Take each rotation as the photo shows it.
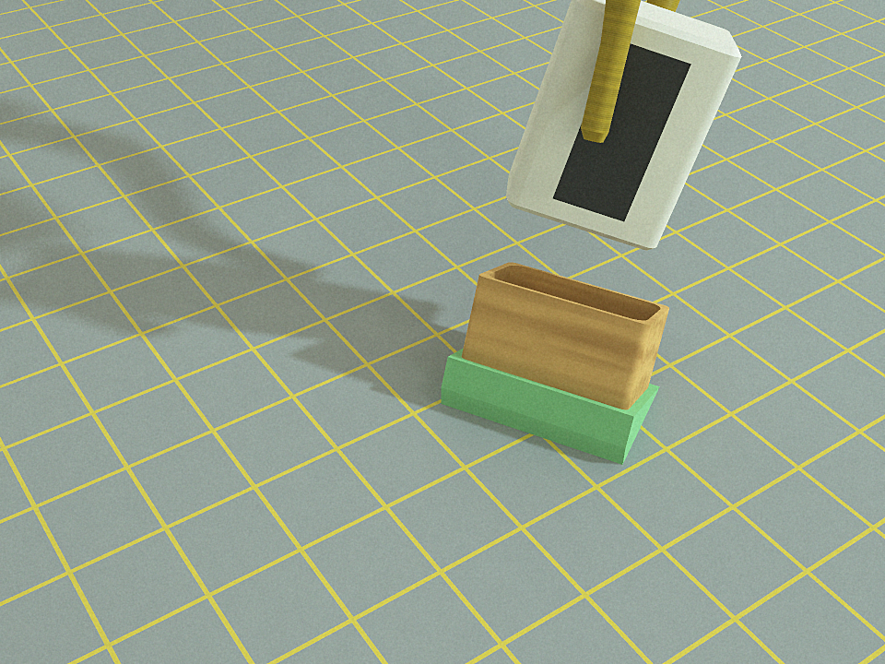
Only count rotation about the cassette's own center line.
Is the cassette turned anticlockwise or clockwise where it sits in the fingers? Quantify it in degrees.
21° anticlockwise
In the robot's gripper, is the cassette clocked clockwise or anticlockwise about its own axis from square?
Anticlockwise
